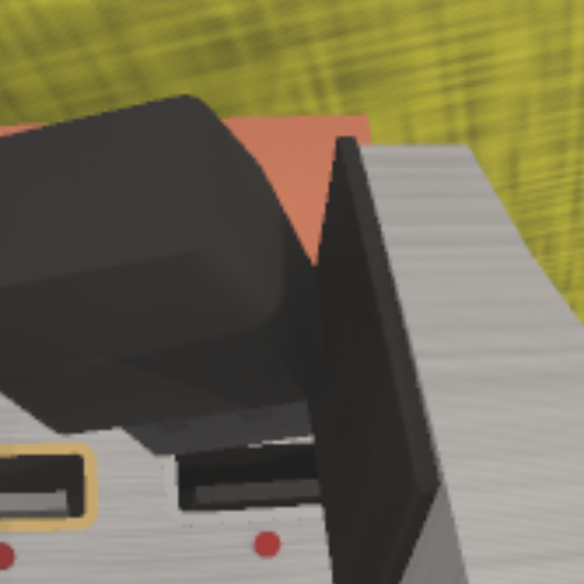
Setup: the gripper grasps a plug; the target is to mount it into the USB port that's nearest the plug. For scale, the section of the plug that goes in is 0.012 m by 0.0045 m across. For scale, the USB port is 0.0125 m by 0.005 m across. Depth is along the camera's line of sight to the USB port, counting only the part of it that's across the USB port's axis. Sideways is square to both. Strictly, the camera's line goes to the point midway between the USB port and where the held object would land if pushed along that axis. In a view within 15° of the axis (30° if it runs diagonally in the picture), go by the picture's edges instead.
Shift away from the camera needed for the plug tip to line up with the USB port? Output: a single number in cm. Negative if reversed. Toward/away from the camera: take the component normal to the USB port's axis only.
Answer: -0.03
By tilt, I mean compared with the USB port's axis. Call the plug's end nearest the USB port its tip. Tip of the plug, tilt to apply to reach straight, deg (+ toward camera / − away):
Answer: 8.6°
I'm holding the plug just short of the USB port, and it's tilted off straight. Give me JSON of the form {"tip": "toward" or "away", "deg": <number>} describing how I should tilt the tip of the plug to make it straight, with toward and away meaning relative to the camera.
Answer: {"tip": "toward", "deg": 8.6}
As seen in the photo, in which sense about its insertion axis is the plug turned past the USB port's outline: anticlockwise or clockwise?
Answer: clockwise
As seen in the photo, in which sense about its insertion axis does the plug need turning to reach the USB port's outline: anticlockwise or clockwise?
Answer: anticlockwise
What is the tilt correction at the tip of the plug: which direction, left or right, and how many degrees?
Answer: Left, 20.1°
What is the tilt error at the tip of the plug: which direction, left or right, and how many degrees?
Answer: Right, 20.1°
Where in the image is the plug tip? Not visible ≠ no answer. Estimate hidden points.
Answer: (238, 415)
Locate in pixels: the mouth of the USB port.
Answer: (260, 476)
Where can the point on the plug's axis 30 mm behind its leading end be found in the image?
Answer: (54, 208)
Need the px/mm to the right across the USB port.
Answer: 13.3
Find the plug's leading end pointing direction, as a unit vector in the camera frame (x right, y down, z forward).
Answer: [0.36, 0.48, 0.80]
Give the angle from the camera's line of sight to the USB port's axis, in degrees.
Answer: 18.1°
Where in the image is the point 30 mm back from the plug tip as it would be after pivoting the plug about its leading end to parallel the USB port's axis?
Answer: (307, 182)
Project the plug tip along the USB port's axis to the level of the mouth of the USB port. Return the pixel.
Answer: (224, 459)
